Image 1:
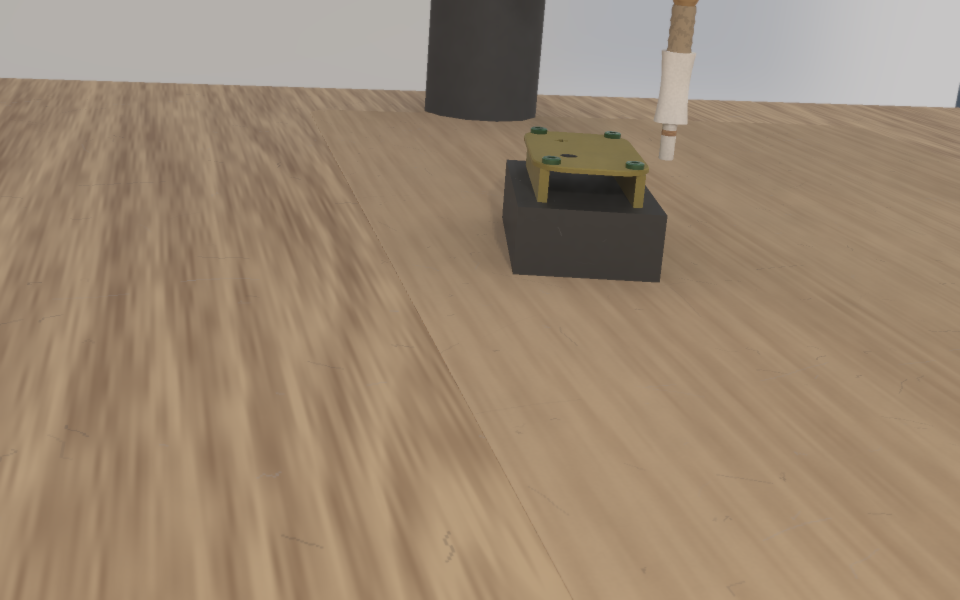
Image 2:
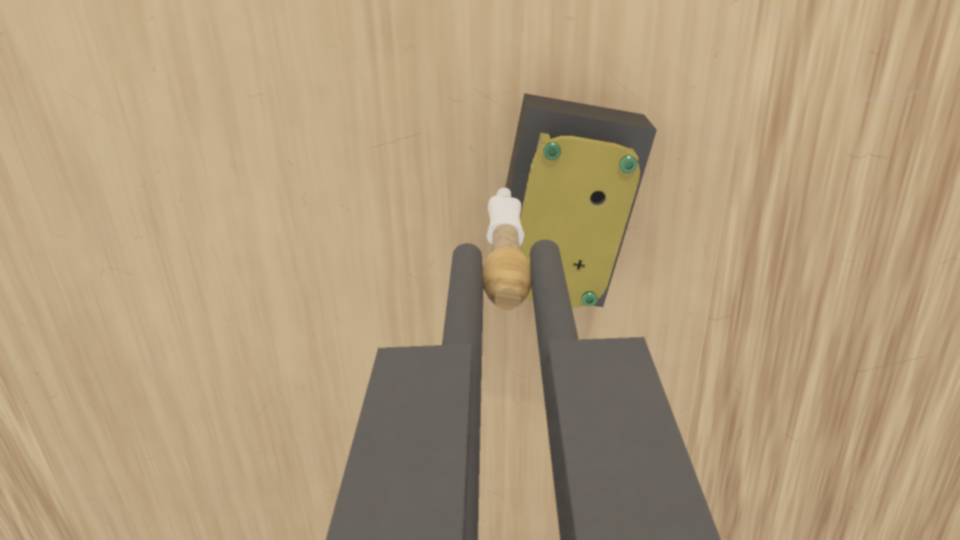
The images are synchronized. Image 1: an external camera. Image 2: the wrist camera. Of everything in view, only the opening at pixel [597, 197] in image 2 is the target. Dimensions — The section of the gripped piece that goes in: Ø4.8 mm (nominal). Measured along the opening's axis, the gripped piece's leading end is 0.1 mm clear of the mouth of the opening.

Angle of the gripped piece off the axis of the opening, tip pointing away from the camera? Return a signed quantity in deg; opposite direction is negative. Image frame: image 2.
0

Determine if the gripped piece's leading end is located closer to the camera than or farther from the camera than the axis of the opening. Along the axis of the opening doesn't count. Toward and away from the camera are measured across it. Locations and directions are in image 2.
Closer

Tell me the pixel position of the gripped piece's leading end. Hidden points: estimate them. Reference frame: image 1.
(665, 159)

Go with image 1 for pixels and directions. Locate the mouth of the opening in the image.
(568, 155)

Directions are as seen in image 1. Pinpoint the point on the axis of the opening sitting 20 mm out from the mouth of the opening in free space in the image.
(574, 93)

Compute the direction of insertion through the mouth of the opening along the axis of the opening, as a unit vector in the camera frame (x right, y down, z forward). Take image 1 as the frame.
[-0.07, 0.95, 0.31]

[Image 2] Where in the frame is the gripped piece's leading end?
(504, 194)

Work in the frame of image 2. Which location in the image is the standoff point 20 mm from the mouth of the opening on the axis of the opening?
(607, 221)

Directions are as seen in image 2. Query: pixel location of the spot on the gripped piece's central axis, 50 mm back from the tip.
(506, 258)

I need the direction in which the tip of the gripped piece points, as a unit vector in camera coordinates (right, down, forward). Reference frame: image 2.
[0.02, -0.46, 0.89]

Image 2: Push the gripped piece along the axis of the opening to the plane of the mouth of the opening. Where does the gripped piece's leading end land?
(504, 193)

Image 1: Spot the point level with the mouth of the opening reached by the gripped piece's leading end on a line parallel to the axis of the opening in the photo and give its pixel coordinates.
(665, 159)

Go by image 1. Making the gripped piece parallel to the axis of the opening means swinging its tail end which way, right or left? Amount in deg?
0 deg
